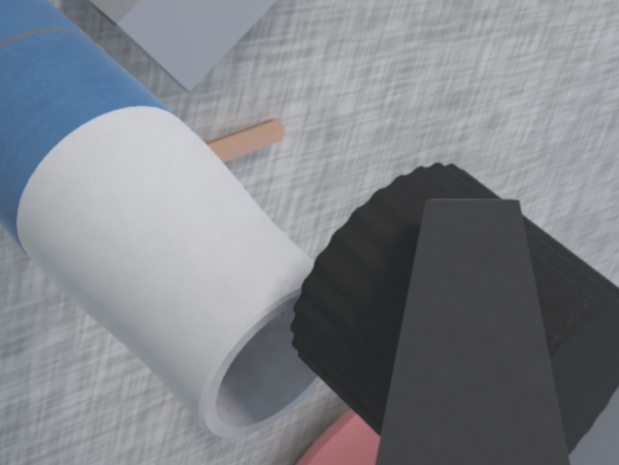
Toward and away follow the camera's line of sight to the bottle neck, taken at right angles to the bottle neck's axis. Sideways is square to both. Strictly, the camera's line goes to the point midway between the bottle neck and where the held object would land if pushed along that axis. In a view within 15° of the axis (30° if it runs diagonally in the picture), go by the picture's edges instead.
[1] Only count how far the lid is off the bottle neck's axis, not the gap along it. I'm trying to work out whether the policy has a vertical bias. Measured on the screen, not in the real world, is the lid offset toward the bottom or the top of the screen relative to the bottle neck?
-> Top
